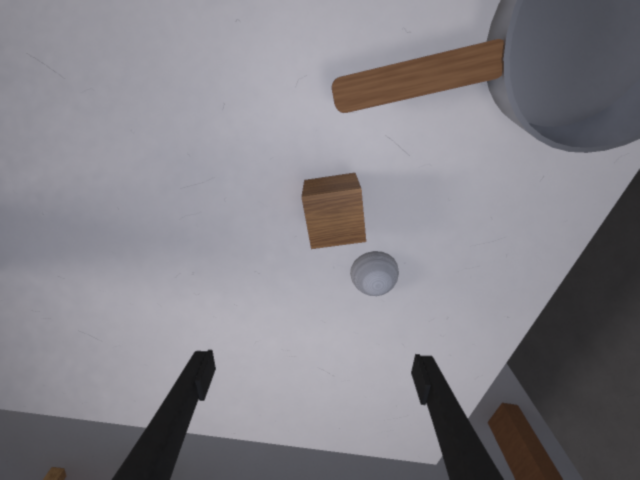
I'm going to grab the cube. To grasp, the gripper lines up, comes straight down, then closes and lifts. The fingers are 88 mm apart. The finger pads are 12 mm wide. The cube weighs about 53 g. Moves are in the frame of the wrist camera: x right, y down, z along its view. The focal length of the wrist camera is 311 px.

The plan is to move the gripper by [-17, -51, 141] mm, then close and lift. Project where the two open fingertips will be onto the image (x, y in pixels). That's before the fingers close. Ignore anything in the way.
[248, 242] and [346, 244]

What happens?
The fingers miss it, and close on air.
